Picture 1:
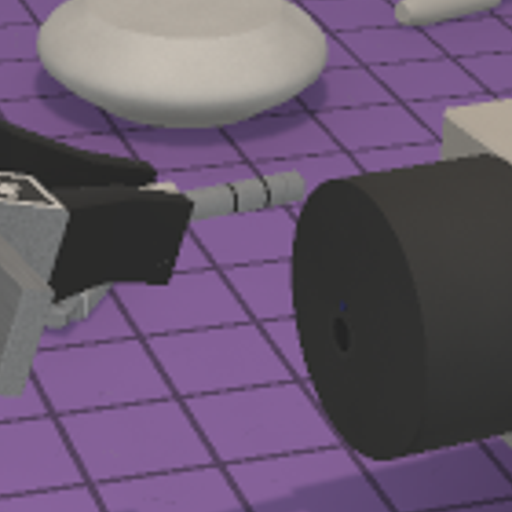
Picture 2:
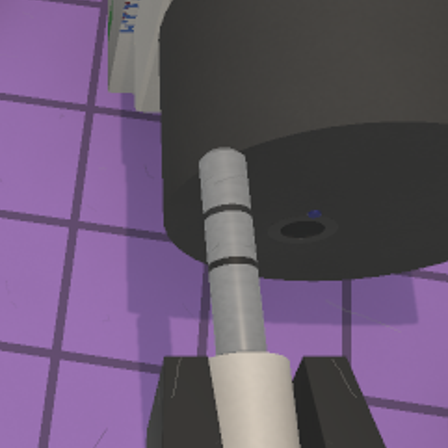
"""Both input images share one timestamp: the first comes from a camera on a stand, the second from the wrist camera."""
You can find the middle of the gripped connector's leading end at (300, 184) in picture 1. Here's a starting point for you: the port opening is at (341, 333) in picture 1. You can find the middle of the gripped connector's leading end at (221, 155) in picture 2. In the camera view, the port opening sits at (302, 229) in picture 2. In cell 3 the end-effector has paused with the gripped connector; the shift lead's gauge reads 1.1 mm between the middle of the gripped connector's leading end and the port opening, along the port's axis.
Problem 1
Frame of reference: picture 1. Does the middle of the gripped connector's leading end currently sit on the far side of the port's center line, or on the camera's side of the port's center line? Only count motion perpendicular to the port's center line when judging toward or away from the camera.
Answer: Far side
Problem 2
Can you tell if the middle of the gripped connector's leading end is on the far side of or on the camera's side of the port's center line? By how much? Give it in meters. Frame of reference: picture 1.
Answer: Far side, 0.0037 m
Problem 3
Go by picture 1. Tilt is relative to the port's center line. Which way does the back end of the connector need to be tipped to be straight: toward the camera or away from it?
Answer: The back end needs to be tipped away from the camera.
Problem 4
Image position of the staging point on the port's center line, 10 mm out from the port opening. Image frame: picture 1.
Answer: (298, 342)
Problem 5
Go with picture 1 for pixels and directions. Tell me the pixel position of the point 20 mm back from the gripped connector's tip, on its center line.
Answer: (216, 201)
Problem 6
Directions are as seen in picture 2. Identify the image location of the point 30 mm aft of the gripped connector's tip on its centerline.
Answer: (242, 365)
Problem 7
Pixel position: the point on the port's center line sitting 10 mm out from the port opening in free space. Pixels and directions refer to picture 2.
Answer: (307, 286)
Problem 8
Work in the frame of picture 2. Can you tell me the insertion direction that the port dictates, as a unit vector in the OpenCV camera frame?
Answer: [0.04, -0.91, 0.41]
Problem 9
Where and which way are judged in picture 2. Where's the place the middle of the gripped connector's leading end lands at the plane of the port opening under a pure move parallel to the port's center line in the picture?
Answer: (221, 148)
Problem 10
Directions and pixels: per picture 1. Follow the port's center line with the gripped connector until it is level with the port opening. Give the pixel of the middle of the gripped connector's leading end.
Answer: (305, 184)
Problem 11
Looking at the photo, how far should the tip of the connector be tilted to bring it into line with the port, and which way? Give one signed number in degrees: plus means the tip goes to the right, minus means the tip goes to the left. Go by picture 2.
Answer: 2.1°
